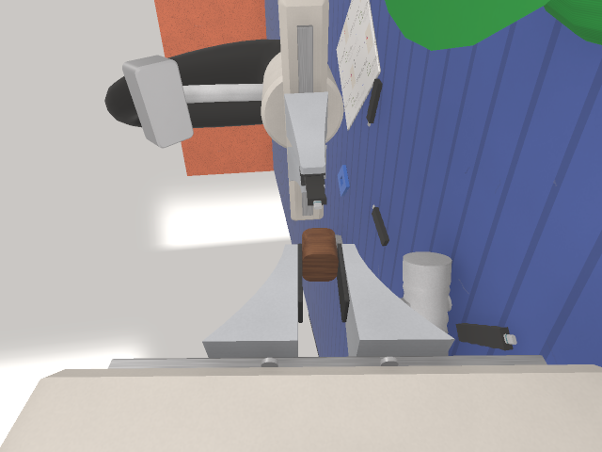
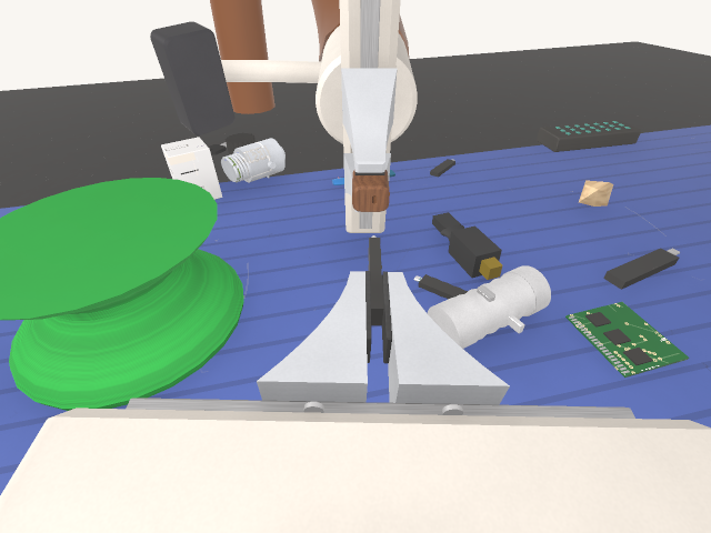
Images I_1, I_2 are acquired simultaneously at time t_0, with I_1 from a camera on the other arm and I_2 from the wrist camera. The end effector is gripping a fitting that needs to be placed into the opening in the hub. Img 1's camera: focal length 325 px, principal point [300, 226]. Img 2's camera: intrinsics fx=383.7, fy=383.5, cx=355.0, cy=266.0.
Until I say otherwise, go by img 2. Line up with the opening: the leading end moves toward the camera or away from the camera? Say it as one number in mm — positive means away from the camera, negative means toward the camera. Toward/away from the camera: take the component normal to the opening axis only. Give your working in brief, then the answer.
Img 2: leading end at [373, 239], opening at [374, 199]
Img 1: leading end at [318, 207], opening at [316, 243]
Let g be the gap along the axis, d the offset away from img 2's camera, and s the offset to the right in img 2
s ≈ -1.1 mm
In img 2 it looks 16.1 mm out along the axis: 0.6 g + 0.8 d = 16.1
In img 1 it looks 17.8 mm out along the axis: 0.7 g - 0.1 d - 0.71 s = 17.8
Solving: g = 24.6 mm, d = 1.7 mm
Answer: -1.7
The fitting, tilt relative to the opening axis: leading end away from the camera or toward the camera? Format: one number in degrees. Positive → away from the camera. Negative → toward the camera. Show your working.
Leading end at [373, 239]
30 mm back along its center line: [375, 293]
If it were straight, that would be at [376, 296]
The difference has a component of 2.9 px toward the camera
At about 1.76 px/mm, that's 2.9 / 1.76 = 1.6 mm
Its back end leans asin(1.6 / 30) = 3° that way, so its leading end points away from the camera
Answer: +3
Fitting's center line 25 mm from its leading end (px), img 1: [313, 180]
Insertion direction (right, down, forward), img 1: [0.01, 0.66, -0.75]
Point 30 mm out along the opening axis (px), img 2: [376, 245]
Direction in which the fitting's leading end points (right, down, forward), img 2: [0.01, -0.69, 0.72]
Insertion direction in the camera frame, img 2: [0.00, -0.73, 0.69]
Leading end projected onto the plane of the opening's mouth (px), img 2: [372, 202]
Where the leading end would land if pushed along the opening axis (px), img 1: [320, 241]
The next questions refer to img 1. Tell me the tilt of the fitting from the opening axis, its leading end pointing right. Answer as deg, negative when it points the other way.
+3
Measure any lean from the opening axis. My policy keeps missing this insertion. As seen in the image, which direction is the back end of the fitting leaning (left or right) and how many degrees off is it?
Left, 3 degrees
